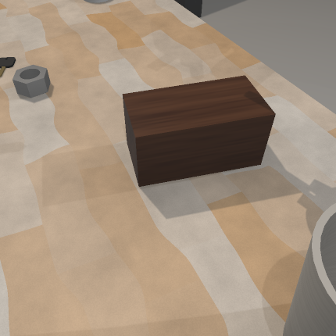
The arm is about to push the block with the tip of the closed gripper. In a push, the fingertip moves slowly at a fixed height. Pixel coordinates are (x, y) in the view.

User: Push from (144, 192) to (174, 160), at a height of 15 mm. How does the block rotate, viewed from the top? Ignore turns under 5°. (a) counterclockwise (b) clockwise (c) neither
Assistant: b
